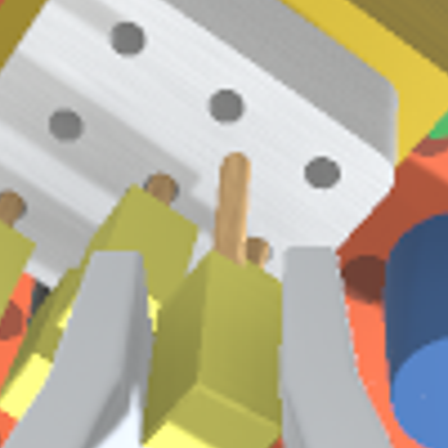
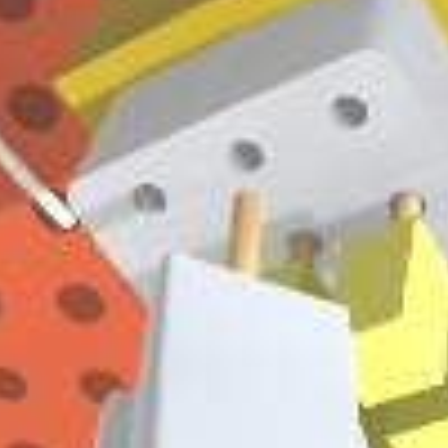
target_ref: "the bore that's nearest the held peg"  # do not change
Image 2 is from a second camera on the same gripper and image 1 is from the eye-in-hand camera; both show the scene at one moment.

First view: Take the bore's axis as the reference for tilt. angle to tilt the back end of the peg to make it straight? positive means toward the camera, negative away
+6°
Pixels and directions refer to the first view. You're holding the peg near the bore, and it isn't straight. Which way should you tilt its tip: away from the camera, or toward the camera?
away
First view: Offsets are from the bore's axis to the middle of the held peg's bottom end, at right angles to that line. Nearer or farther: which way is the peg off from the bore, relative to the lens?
Farther
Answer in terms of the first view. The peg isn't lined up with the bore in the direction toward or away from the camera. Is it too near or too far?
Too far
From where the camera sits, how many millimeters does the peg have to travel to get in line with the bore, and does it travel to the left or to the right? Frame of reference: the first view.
3.6 mm, to the left
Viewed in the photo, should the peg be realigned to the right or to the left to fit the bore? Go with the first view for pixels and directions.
Left
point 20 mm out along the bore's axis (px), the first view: x=205, y=170
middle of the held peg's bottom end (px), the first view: x=235, y=164
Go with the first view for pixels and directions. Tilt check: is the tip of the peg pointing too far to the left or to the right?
left
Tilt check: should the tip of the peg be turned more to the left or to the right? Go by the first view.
right
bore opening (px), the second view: x=245, y=156
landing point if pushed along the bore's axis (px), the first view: x=248, y=120
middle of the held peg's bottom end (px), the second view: x=247, y=202
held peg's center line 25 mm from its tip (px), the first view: x=225, y=282
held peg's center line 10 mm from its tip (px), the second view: x=244, y=245
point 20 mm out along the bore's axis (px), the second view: x=216, y=237
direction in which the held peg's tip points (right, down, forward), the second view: [-0.01, -0.68, 0.74]
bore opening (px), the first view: x=226, y=106
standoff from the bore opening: 14.3 mm
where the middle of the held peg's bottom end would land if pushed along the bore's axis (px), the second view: x=266, y=146
